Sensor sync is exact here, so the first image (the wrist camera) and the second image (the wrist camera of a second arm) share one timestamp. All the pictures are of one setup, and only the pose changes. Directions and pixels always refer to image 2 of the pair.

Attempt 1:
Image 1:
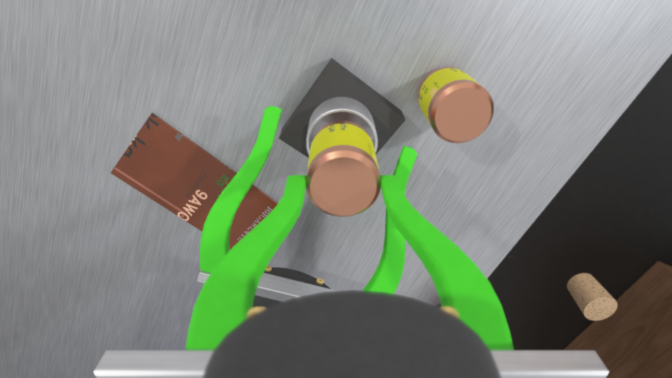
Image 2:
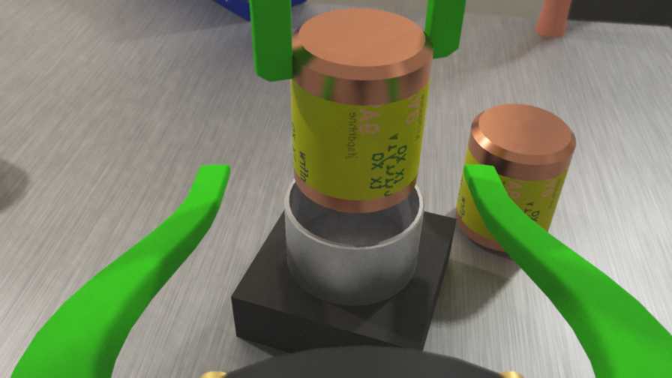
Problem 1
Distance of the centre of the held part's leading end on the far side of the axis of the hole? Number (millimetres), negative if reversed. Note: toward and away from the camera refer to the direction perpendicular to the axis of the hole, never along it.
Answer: 0.0

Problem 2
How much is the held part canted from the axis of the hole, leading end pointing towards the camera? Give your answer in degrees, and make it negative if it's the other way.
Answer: 0

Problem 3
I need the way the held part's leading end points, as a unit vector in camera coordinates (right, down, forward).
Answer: [-0.02, 0.77, 0.64]

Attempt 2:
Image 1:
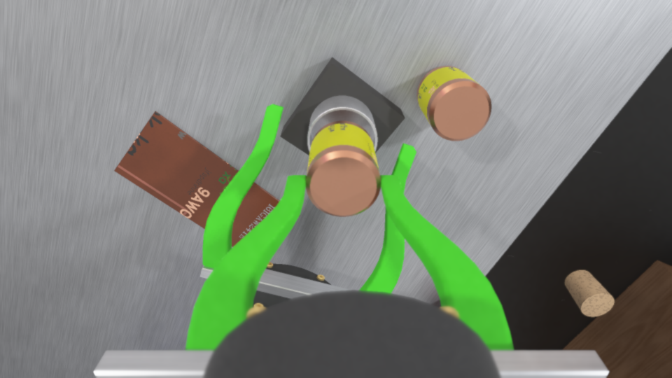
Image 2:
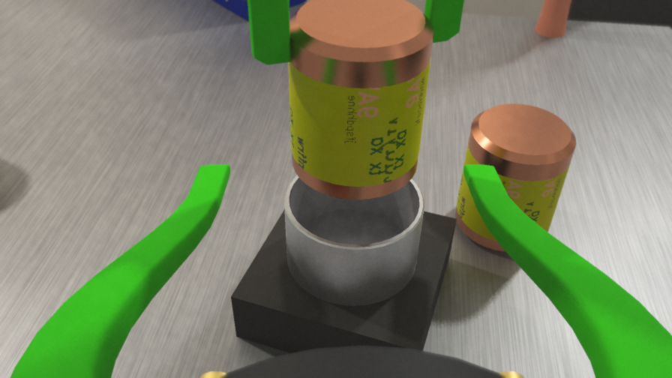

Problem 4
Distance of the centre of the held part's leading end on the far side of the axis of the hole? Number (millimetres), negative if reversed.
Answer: 0.2

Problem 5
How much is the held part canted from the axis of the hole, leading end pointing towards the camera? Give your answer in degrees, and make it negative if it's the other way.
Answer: 0

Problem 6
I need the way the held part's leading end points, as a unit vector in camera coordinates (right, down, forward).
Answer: [-0.02, 0.77, 0.64]

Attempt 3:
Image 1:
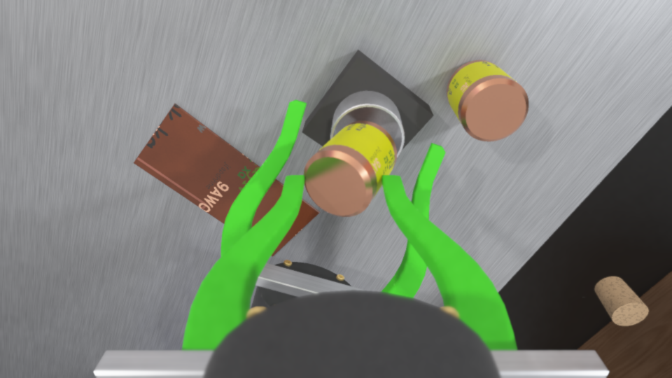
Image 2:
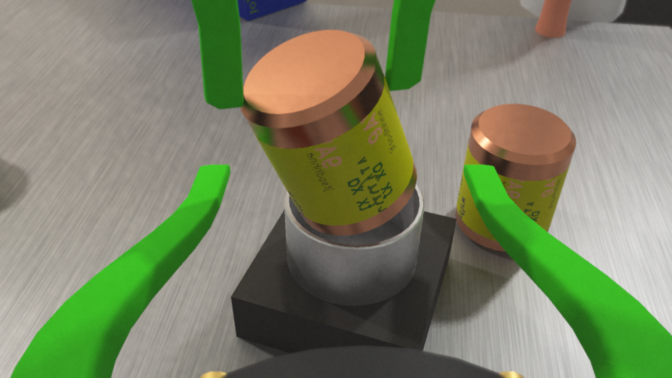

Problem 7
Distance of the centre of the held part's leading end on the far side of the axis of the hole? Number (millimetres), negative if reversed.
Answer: -2.8

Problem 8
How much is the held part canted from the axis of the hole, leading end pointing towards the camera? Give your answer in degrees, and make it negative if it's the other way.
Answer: -7

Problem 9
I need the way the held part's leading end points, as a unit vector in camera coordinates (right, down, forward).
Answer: [0.32, 0.66, 0.68]

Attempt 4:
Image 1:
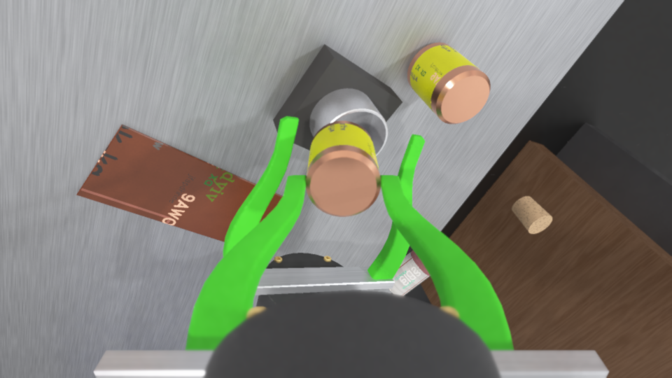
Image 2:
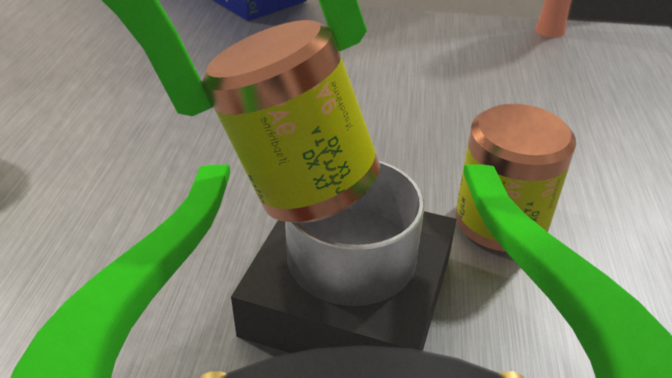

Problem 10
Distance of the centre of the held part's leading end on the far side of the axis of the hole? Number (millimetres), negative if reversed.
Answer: -2.7

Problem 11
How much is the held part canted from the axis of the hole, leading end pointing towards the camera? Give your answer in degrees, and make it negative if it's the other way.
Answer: 8

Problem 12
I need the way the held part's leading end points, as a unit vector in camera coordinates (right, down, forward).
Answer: [0.33, 0.80, 0.50]

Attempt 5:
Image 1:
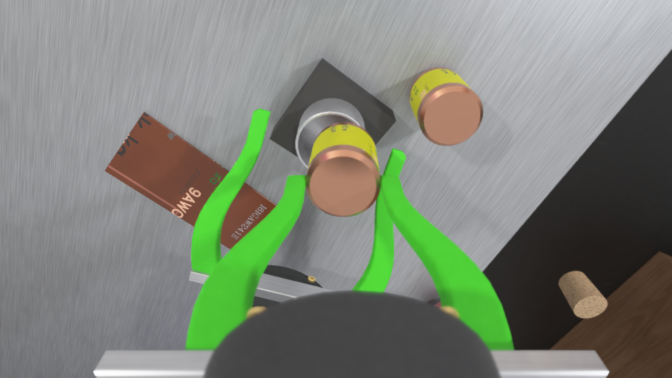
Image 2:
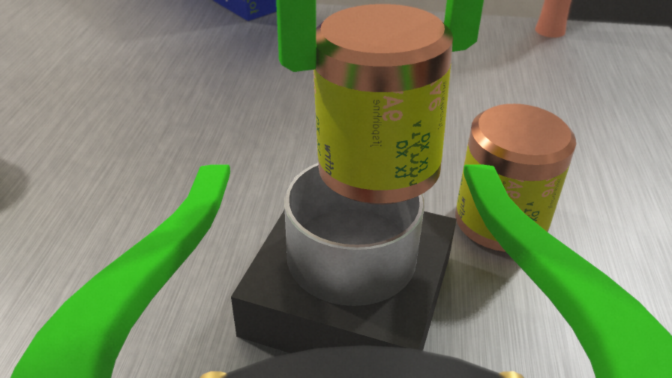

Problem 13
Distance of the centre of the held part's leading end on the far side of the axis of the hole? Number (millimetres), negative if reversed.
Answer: 3.1

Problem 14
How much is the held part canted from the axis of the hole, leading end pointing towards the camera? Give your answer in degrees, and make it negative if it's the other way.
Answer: 3

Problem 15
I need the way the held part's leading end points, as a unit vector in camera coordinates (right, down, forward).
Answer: [0.02, 0.80, 0.60]
